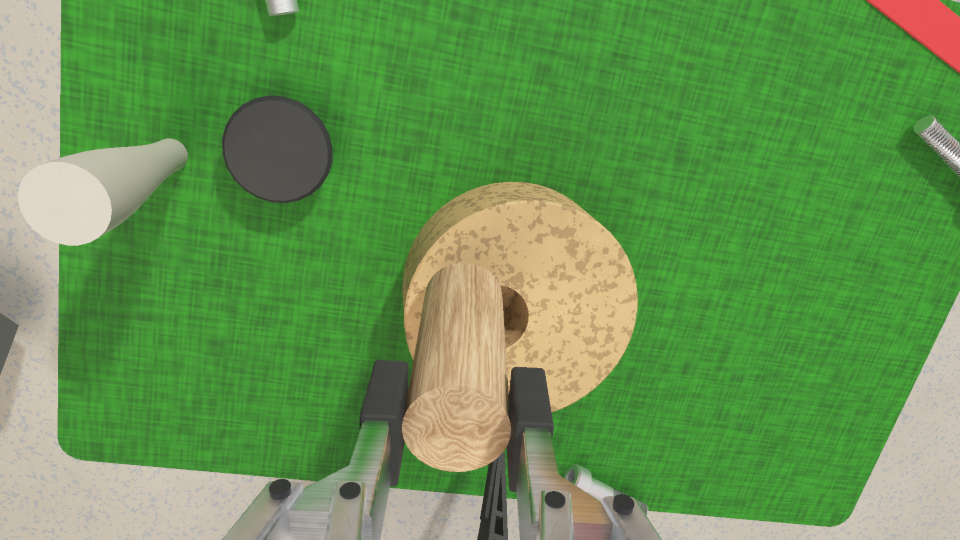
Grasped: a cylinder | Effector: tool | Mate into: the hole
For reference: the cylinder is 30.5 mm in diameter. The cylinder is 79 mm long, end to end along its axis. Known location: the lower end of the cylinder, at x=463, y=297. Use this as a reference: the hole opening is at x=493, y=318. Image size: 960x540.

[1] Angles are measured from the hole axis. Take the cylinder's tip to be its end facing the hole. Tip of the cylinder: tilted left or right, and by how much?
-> Right by 9°
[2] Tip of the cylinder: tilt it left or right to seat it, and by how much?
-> Left by 9°
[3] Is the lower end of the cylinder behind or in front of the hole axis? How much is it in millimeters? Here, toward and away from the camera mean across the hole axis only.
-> in front, 18.7 mm
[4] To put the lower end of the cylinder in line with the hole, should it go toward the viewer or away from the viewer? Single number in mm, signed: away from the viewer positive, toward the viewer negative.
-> +18.7
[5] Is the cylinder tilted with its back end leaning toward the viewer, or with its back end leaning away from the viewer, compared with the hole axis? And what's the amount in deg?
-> away, 3 degrees
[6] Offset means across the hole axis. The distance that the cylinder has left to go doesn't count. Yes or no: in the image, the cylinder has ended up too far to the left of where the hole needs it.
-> Yes
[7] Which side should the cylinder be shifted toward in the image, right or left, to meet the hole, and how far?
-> Right, 8.6 mm
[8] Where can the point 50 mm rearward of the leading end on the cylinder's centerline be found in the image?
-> x=459, y=371
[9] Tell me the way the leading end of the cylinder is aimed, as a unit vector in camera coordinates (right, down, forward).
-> [0.00, -0.43, 0.90]
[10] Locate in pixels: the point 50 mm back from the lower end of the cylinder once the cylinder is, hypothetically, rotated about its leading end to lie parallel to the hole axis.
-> x=480, y=356
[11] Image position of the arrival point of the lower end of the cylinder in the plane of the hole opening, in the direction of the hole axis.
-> x=460, y=286
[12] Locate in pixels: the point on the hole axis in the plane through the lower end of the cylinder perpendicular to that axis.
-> x=497, y=331
